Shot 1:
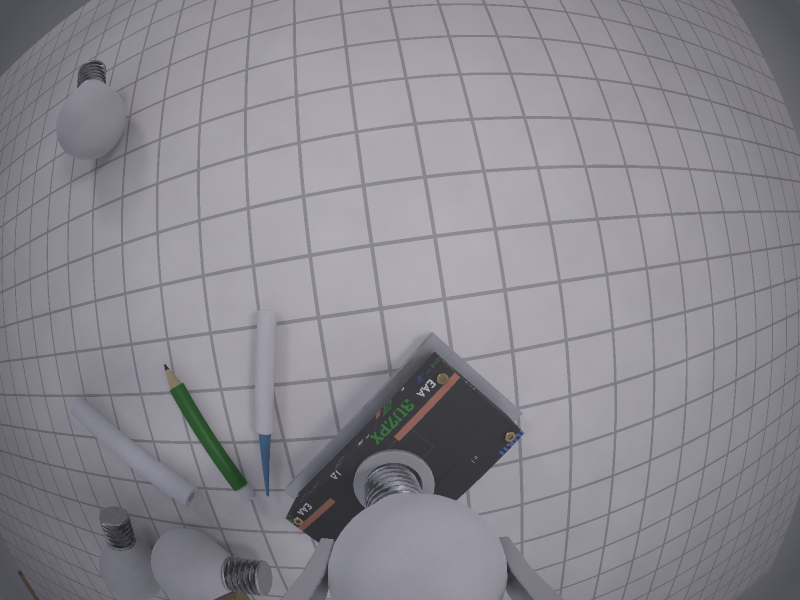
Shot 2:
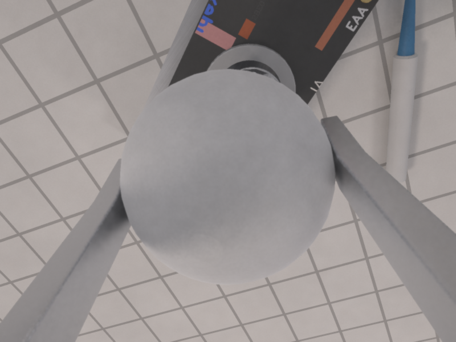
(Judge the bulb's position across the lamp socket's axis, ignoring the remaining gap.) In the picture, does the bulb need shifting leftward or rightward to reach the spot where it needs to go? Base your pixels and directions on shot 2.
It needs shifting leftward.
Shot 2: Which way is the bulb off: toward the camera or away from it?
Away from the camera, 0.9 mm.
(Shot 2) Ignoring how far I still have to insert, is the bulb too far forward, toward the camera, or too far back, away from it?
It's too far back.
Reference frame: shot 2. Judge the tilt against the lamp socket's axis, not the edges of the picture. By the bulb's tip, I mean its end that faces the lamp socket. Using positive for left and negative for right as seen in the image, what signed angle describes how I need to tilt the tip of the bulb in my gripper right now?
9°
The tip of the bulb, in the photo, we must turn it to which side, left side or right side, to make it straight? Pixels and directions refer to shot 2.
left
